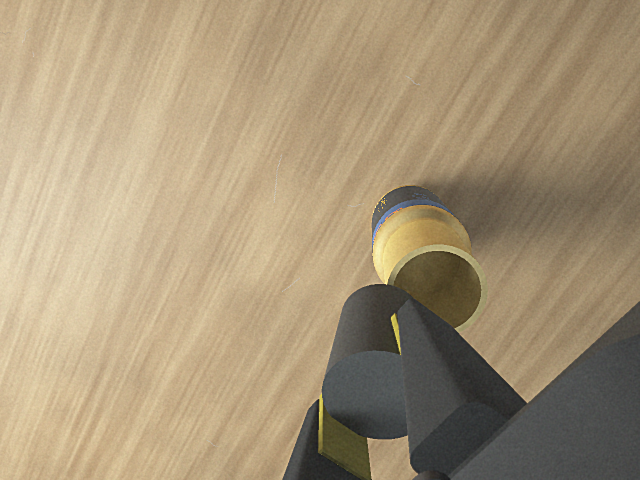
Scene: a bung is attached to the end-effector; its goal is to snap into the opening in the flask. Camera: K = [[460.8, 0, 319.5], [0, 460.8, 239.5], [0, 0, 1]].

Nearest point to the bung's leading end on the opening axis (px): [438, 297]
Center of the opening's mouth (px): [436, 292]
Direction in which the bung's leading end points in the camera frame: [0.14, -0.41, 0.90]

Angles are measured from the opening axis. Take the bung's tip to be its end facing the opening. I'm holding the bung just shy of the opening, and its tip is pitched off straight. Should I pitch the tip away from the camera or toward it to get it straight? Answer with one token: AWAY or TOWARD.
AWAY

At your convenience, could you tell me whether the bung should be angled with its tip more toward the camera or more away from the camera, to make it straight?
Away
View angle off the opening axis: 22.4 degrees
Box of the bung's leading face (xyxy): [341, 284, 421, 350]
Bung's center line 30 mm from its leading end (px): [378, 394]
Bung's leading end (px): [381, 318]

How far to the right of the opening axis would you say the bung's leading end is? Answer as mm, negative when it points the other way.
-16.7

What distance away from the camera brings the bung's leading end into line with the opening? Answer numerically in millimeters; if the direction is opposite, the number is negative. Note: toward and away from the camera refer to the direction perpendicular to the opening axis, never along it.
-3.3

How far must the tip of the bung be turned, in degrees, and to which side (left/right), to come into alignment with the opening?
4.4 degrees, left

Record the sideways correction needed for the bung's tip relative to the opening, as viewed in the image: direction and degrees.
Left, 4.4°
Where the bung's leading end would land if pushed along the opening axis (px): [380, 313]
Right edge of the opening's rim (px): [480, 284]
